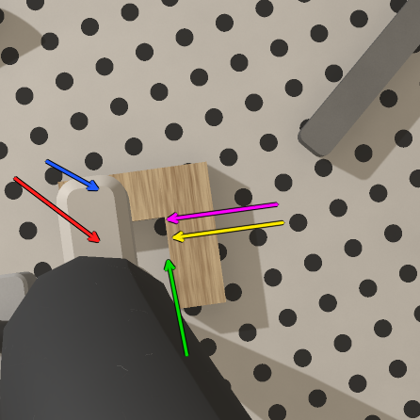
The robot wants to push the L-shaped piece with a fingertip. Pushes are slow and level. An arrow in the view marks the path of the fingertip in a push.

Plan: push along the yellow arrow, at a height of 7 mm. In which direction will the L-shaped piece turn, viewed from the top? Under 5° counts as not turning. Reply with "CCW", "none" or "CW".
CW

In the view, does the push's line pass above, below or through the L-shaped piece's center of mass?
Below it

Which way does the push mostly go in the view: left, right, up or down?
left

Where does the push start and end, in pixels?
From (282, 222) to (174, 237)
